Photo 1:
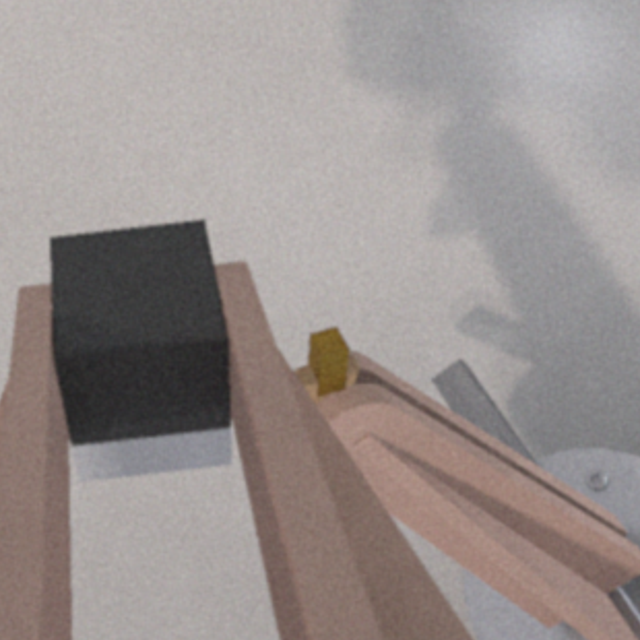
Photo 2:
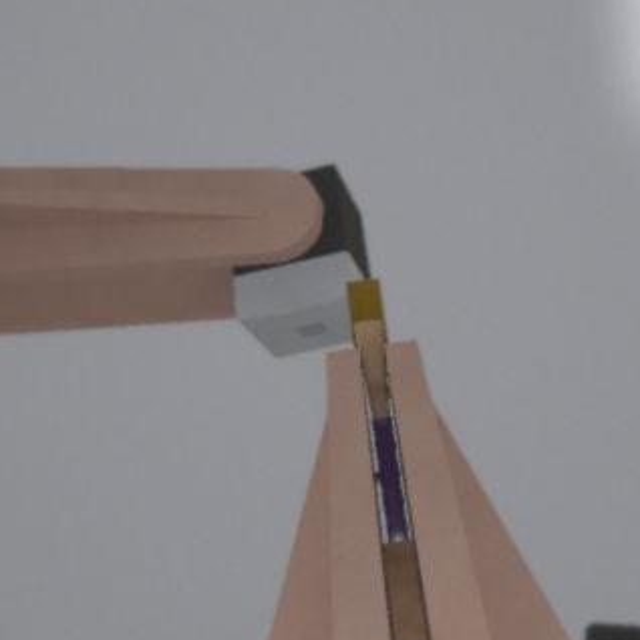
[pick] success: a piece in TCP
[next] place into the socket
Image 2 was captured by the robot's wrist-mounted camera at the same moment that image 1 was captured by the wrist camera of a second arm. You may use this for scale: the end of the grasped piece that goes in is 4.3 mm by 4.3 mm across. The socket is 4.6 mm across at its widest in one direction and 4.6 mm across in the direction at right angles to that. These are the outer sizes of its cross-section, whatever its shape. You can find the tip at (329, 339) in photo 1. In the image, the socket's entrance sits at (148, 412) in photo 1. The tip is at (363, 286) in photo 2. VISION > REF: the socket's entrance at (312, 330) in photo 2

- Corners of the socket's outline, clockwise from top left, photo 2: (294, 328), (321, 322), (329, 331), (302, 337)
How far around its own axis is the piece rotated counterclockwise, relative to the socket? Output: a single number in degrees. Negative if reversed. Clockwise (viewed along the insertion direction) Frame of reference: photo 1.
-10
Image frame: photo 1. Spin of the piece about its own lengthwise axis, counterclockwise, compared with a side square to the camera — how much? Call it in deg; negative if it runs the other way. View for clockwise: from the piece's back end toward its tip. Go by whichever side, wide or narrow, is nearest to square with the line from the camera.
-27
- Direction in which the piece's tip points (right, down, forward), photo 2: [-0.14, -0.89, 0.44]
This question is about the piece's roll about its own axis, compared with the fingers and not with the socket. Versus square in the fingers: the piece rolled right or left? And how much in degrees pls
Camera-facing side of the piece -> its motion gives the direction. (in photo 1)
0 deg
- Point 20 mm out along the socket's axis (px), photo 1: (158, 497)
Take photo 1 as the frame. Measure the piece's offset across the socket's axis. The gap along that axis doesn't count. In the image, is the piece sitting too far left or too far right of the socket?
Right
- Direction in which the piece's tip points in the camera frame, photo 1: [-0.09, -0.75, -0.65]
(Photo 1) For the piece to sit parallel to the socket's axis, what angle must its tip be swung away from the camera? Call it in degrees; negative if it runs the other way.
-1
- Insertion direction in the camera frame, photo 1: [-0.09, -0.75, -0.66]
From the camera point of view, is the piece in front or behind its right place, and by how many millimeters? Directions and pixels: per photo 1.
Behind, 18 mm
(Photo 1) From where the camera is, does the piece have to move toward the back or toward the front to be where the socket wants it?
front
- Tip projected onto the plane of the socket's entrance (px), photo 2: (356, 240)
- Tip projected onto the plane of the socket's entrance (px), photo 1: (332, 307)
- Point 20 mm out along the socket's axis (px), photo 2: (326, 452)
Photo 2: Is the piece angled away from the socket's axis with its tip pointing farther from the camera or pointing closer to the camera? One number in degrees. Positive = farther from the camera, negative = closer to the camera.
0
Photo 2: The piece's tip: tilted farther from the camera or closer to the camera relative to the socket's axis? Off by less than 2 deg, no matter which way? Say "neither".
neither
